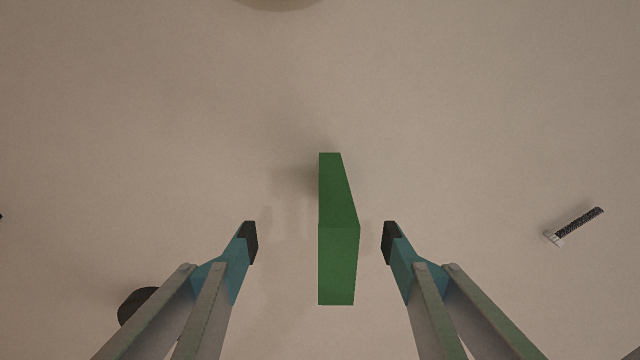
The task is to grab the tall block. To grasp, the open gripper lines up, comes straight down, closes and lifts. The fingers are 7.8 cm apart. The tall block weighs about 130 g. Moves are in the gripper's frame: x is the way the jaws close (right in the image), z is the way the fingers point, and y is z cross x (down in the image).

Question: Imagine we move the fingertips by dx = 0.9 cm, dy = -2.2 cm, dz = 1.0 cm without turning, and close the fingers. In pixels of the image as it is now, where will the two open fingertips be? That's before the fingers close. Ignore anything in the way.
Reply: (271, 195) and (396, 195)

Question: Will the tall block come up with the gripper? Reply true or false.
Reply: true

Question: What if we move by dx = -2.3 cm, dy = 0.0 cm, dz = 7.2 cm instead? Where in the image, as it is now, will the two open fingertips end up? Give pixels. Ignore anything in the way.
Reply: (251, 184) and (337, 185)

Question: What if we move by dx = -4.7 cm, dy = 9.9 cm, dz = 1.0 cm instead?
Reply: (216, 323) and (309, 323)

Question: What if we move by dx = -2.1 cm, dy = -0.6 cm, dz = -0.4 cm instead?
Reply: (218, 230) and (349, 230)

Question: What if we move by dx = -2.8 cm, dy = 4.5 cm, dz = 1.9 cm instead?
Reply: (233, 266) and (333, 266)
